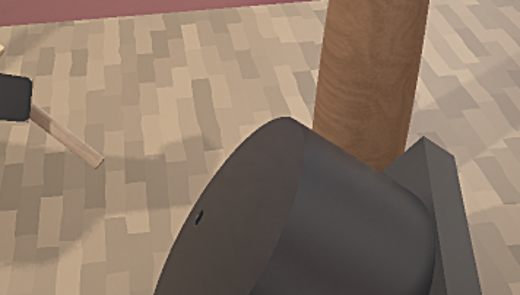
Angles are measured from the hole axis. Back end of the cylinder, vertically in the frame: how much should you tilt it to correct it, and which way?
8.6°, down
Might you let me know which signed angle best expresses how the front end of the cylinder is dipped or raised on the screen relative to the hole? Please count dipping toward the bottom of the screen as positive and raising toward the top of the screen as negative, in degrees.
+8.6°
